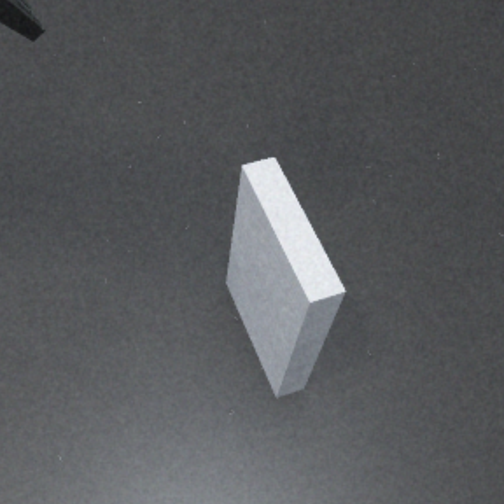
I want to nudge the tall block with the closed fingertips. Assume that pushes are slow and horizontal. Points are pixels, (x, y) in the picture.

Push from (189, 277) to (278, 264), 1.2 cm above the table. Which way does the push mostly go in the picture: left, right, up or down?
right

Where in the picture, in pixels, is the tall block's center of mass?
(275, 286)

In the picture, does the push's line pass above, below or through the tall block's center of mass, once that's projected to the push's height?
Above it

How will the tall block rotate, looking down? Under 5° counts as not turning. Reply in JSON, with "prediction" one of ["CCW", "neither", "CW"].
{"prediction": "CW"}
